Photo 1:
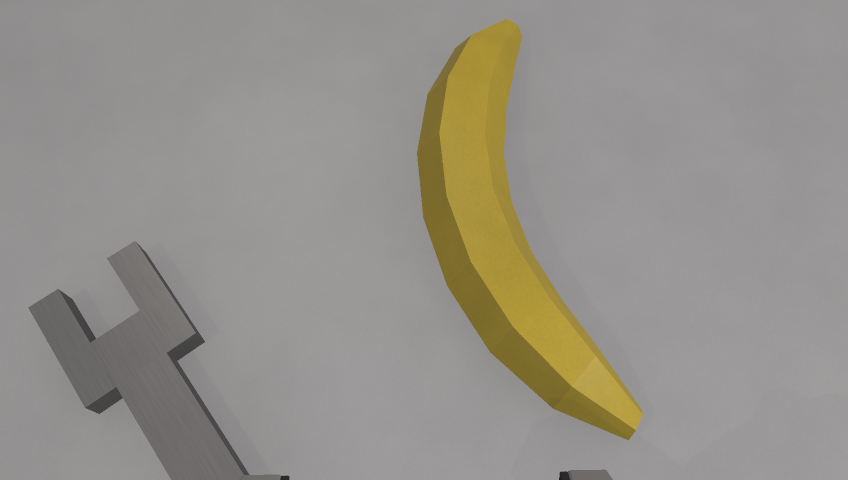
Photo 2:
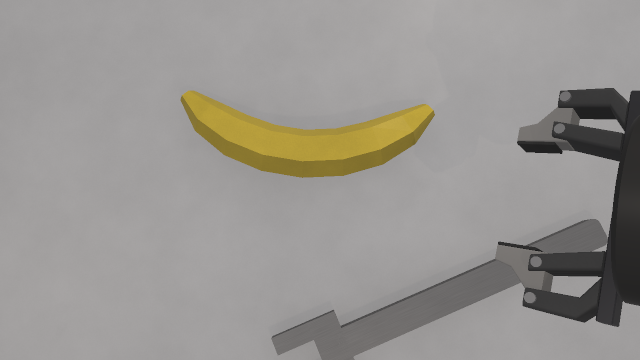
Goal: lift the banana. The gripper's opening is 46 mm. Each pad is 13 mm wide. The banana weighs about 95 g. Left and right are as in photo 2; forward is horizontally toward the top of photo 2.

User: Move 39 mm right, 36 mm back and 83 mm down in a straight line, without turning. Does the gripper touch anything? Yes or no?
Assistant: No
